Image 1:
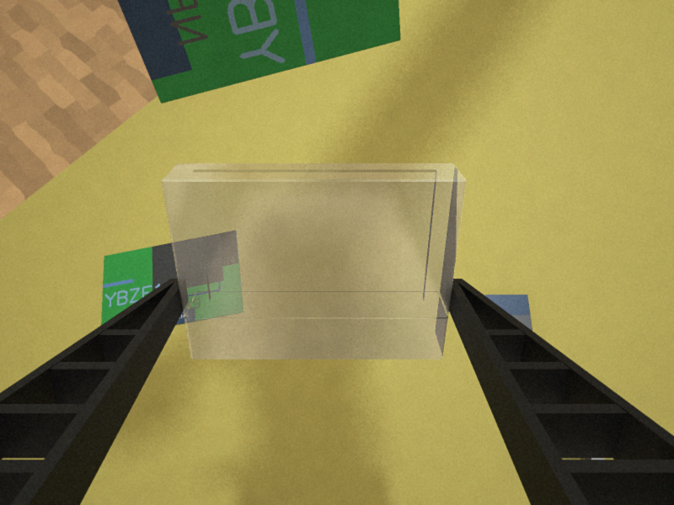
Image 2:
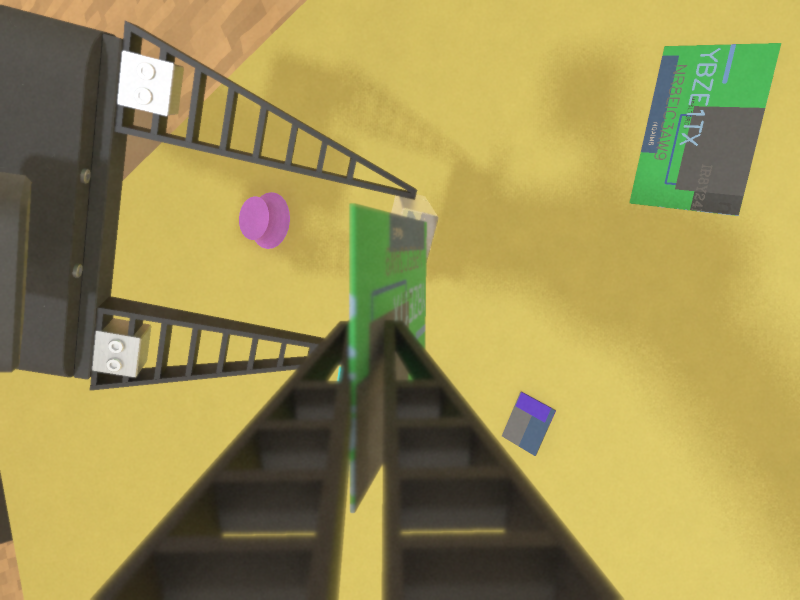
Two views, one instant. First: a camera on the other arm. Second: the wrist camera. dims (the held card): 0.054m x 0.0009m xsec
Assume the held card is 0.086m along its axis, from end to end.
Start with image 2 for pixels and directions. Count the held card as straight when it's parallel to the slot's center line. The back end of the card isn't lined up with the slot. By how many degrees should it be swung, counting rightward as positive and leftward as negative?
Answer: +11°
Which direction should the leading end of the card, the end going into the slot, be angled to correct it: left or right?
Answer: left
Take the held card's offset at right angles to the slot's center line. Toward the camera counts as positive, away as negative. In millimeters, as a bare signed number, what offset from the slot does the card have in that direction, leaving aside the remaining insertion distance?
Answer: 3.3
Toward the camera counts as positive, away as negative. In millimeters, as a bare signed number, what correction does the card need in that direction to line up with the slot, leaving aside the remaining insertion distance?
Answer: -3.3
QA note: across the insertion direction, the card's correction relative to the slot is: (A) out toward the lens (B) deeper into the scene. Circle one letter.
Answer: B
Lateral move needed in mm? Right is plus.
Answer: -8.4 mm
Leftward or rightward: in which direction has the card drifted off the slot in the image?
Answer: Rightward
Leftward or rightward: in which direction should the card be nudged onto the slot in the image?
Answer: Leftward
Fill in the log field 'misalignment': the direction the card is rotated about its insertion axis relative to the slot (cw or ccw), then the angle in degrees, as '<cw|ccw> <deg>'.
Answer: ccw 14
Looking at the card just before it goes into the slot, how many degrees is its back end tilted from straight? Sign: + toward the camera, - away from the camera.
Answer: +15°
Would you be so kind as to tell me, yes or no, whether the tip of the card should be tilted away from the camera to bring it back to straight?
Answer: No
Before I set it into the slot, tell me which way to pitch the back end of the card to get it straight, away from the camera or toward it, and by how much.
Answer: Away from the camera by 15°
